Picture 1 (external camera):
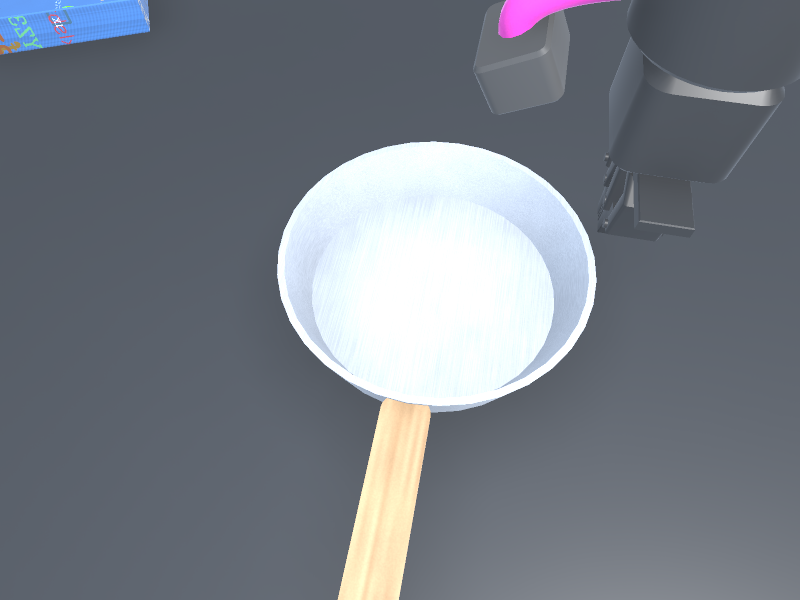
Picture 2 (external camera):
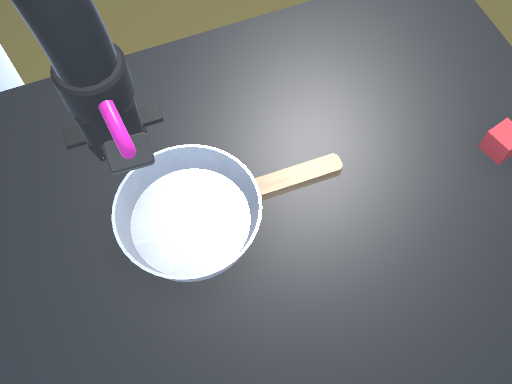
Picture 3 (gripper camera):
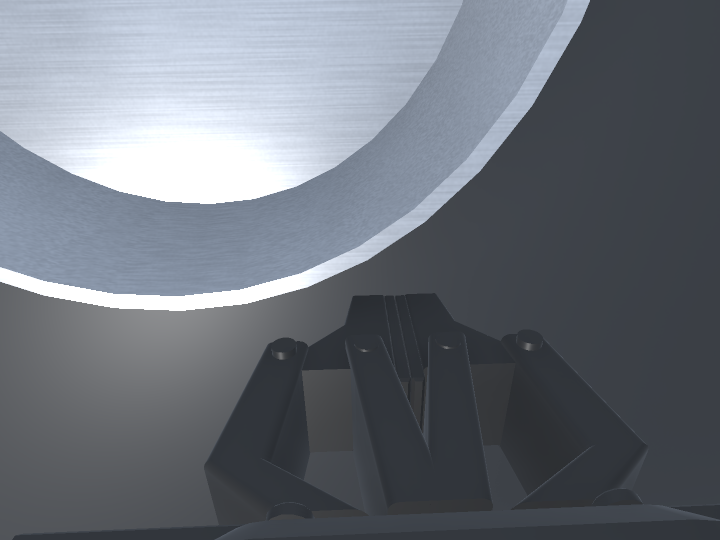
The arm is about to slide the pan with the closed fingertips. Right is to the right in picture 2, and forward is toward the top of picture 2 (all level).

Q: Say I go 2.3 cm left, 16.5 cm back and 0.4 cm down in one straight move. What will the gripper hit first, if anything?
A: The pan
